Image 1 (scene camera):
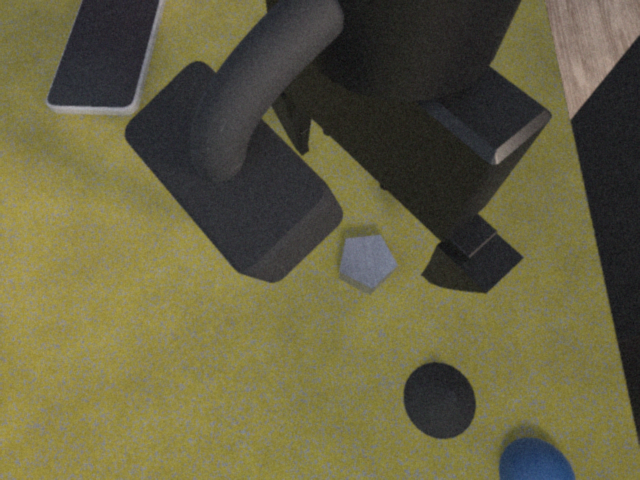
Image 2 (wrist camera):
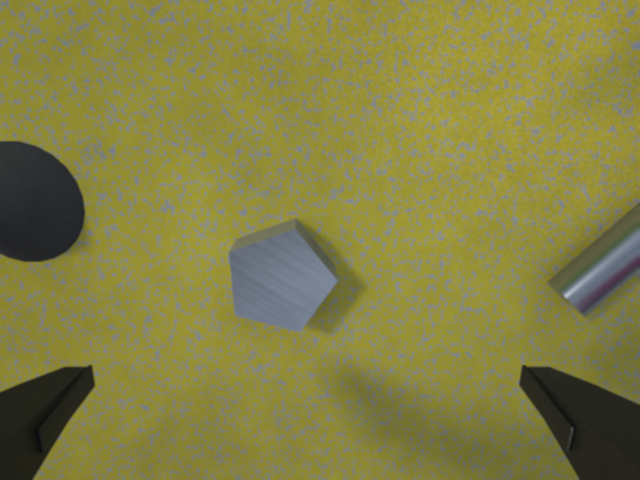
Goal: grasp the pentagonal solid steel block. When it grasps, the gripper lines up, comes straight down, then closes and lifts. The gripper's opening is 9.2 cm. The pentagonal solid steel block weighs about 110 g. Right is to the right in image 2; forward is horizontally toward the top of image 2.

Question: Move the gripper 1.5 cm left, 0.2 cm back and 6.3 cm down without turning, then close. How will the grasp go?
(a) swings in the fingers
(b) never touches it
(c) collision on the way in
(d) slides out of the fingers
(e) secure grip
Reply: e

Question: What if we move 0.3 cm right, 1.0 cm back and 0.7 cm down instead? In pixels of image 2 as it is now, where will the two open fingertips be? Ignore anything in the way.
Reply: [126, 394] and [514, 393]

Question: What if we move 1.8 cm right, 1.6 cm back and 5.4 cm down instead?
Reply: [227, 322] and [495, 322]
